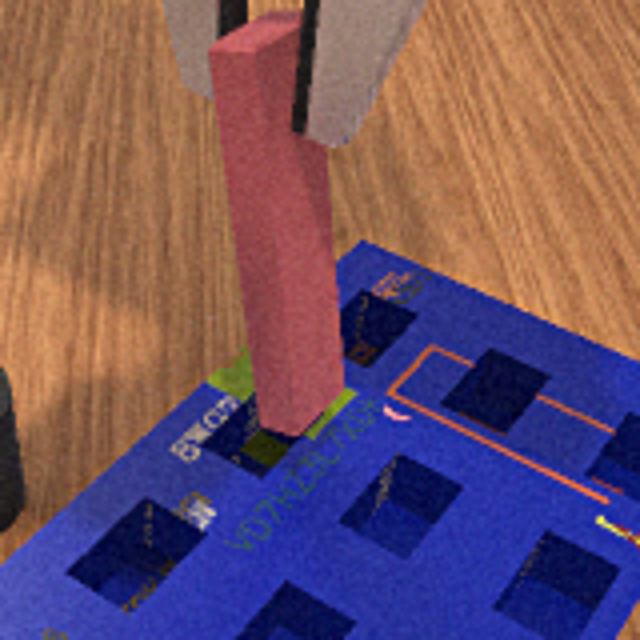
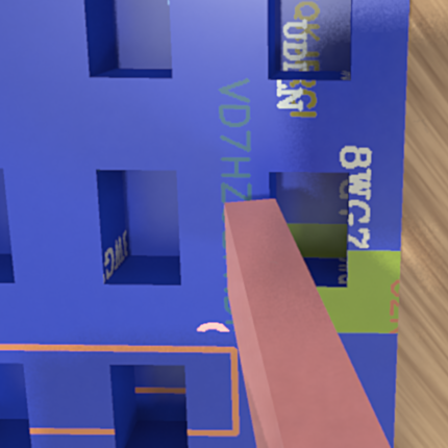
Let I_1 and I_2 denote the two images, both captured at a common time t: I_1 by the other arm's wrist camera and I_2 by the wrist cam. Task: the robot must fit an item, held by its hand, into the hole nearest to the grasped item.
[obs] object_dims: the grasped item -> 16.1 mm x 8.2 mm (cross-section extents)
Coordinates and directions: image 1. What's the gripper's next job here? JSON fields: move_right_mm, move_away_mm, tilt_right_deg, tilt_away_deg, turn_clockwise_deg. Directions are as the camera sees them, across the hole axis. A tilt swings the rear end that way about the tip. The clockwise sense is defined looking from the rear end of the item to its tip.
{"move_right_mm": -7.1, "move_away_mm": 6.1, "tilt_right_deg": 12, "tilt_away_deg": -9, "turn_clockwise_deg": 1}
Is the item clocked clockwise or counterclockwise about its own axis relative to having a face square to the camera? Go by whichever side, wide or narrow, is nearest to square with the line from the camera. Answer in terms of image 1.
Clockwise
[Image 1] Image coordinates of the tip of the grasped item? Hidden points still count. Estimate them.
(303, 411)
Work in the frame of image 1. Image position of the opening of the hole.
(263, 429)
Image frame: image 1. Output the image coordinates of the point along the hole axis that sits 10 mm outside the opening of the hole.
(267, 391)
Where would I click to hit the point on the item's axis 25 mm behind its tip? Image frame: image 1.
(290, 289)
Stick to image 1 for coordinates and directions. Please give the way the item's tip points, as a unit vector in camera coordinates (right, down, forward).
[0.15, 0.76, 0.64]
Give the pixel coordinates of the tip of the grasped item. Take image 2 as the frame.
(250, 244)
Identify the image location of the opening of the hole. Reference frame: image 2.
(309, 230)
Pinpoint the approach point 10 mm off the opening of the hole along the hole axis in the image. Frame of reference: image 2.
(306, 251)
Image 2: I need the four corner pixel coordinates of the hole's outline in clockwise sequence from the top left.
(268, 171), (349, 172), (347, 287), (270, 286)
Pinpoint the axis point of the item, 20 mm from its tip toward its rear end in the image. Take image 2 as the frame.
(268, 302)
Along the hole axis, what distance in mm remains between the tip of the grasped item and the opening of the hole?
12.0 mm
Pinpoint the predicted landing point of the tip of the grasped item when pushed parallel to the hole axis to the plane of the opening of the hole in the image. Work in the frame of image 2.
(259, 220)
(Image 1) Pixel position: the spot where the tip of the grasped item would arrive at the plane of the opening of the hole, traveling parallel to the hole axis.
(296, 455)
